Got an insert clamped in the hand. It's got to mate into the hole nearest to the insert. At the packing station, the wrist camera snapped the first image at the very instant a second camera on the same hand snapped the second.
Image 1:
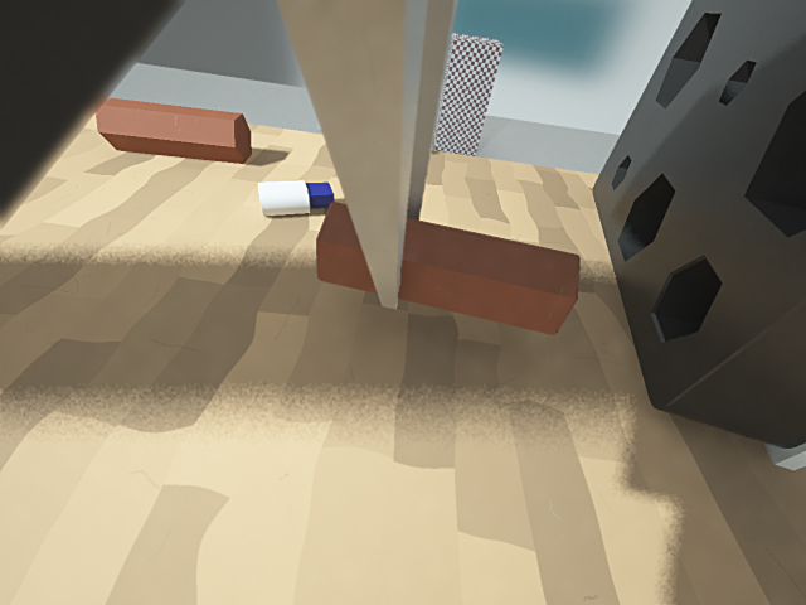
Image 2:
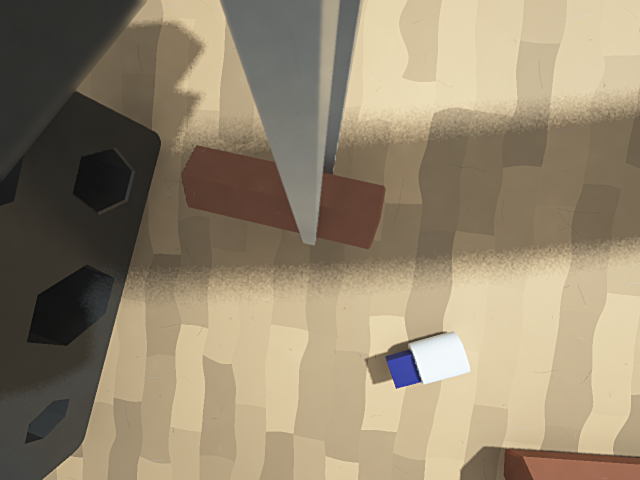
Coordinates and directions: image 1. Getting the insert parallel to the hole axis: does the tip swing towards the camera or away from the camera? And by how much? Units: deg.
towards, 4°
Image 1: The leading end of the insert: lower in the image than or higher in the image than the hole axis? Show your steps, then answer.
Tip at (560, 294), hole at (681, 300)
Gap along the axis ≈ 45.2 mm
Pushed straight in, it lands at (694, 330)
Its miss has a component of 26.7 px down in the image
Scale that way ≈ 2.88 px/mm
Offset = 26.7 / 2.88 = 9.3 mm
Answer: lower
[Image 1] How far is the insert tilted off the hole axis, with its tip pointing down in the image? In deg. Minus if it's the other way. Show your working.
Tip at (560, 294)
50 mm back along its center line: (426, 263)
If it were straight, that would be at (428, 257)
The difference has a component of 5.9 px down in the image
At about 2.68 px/mm, that's 5.9 / 2.68 = 2.2 mm
Its rear end leans asin(2.2 / 50) = 3° that way, so its tip points up in the image
Answer: -3
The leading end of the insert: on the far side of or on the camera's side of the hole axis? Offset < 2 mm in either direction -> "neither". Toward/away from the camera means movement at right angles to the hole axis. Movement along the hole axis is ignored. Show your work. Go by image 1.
Image 1: tip at (560, 294), hole at (681, 300)
Image 2: tip at (199, 178), hole at (107, 181)
Let g be the gap along the axis, d the offset away from image 1's camera, and s the offset downward in image 1
s ≈ 9.3 mm
In image 1 it looks 32.4 mm out along the axis: 0.86 g + 0.5 d - 0.02 s = 32.4
In image 2 it looks -15.9 mm across the axis (down is positive): 0.77 d - 0.64 s = -15.9
Solving: g = 45.4 mm, d = -12.9 mm
Answer: camera's side
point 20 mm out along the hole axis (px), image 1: (626, 285)
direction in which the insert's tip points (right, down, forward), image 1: [0.97, 0.23, -0.07]
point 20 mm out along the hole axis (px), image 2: (143, 193)
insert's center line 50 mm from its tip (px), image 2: (298, 200)
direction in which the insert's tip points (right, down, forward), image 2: [-0.97, -0.23, 0.07]
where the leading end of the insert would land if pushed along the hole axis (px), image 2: (116, 150)
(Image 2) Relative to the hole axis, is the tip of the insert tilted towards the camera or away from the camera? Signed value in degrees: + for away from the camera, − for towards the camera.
1
